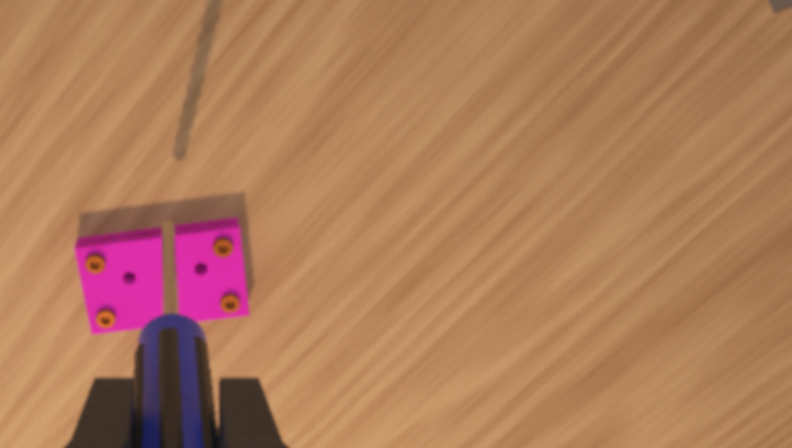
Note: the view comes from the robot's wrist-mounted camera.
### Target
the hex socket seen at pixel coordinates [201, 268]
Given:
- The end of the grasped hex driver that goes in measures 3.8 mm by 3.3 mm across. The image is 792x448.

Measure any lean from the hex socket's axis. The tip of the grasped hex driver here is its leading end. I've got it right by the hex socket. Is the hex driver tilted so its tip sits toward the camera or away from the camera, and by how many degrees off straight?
Tip toward the camera, 3.1°
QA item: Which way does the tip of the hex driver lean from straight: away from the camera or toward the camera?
The tip leans 3.1° toward the camera.
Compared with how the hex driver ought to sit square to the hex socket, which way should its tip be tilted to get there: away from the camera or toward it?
Away from the camera
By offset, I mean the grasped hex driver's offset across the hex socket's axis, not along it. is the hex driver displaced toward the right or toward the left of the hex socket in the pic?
toward the left
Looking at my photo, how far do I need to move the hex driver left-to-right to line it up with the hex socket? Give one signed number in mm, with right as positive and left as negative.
+9.3 mm
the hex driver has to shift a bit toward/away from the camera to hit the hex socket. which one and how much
away, 16.6 mm
